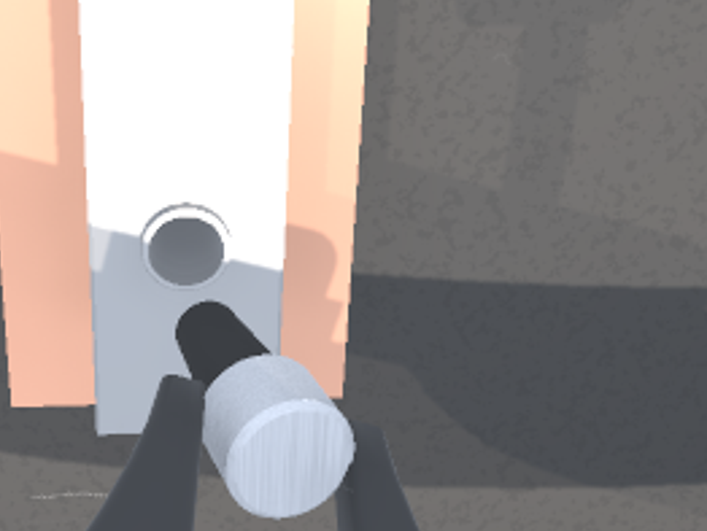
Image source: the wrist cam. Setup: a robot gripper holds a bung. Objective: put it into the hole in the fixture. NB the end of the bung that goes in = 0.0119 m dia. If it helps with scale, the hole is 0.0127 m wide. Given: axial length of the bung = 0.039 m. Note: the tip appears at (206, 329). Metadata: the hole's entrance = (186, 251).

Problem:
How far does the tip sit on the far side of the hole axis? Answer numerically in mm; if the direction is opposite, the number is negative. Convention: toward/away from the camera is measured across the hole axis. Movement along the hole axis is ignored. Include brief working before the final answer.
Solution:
Tip at (206, 329), hole at (186, 251)
Gap along the axis ≈ 23.2 mm
Pushed straight in, it lands at (198, 263)
Its miss has a component of 12.8 px farther from the camera
Scale that way ≈ 5.43 px/mm
Offset = 12.8 / 5.43 = 2.4 mm
=> 2.4

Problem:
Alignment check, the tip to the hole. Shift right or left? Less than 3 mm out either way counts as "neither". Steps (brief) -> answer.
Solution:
Tip at (206, 329), hole at (186, 251)
Gap along the axis ≈ 23.2 mm
Pushed straight in, it lands at (198, 263)
Its miss has a component of 10.5 px right
Scale that way ≈ 6.02 px/mm
Offset = 10.5 / 6.02 = 1.7 mm
=> neither

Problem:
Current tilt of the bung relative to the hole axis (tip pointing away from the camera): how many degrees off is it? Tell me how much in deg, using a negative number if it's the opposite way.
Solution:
2

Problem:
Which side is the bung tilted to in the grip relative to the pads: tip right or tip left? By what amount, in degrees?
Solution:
left, 17°
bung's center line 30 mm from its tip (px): (270, 429)
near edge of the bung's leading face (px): (202, 301)
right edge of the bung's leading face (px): (236, 323)
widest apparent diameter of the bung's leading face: 63 px
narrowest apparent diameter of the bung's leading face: 54 px
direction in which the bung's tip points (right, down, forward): [-0.32, -0.38, 0.87]
